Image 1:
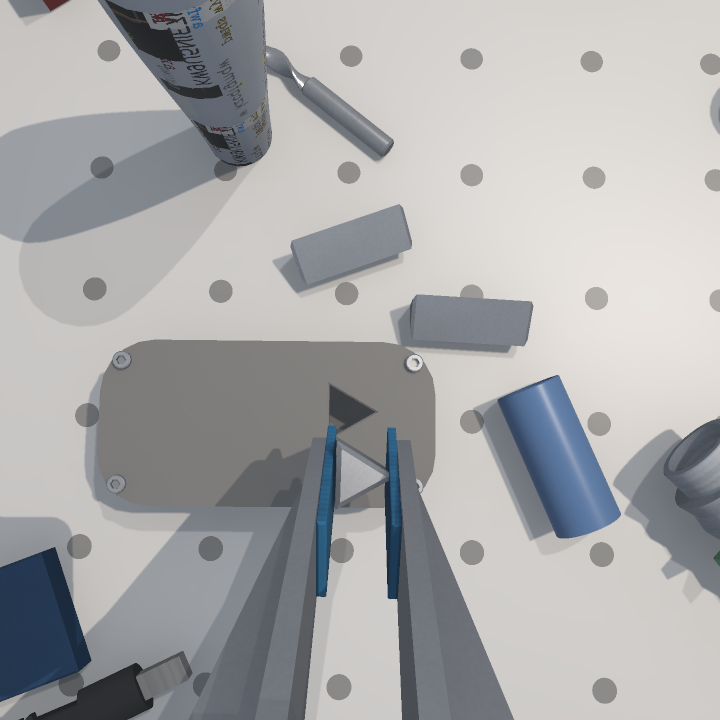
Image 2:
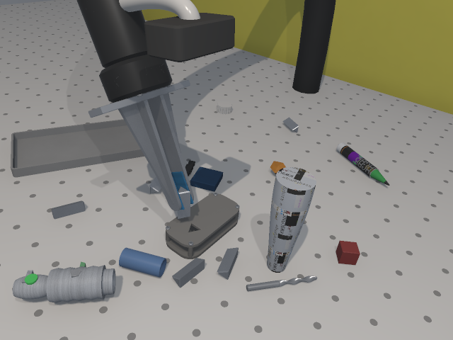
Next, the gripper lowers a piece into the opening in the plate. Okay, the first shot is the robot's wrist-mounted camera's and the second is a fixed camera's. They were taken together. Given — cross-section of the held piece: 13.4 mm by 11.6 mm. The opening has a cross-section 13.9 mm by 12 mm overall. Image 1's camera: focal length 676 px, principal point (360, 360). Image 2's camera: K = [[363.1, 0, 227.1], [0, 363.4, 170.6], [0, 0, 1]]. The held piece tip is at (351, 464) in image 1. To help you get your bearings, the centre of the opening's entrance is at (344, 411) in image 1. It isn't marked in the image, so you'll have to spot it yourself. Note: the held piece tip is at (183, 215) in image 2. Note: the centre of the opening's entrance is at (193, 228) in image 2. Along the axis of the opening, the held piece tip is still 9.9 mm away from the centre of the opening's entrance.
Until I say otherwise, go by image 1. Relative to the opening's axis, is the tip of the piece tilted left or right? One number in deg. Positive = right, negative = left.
-1

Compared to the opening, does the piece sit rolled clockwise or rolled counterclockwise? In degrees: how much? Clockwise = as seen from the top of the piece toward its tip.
Clockwise, 1°

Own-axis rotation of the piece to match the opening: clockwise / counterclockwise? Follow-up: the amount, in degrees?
Counterclockwise, 1°
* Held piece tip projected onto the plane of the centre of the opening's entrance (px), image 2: (183, 223)
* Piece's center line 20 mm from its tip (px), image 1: (354, 471)

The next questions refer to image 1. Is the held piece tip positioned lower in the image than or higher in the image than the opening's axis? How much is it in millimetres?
Lower, 13.1 mm

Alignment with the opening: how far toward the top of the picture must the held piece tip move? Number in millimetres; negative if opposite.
13.1
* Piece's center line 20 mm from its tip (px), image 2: (182, 200)
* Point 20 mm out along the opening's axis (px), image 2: (194, 213)
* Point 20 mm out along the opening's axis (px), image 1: (343, 409)
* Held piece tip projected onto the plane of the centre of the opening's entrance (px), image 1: (351, 463)

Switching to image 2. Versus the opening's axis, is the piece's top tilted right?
No

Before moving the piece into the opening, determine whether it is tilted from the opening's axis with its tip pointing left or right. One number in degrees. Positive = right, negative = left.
2

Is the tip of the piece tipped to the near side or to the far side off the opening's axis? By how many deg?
0°
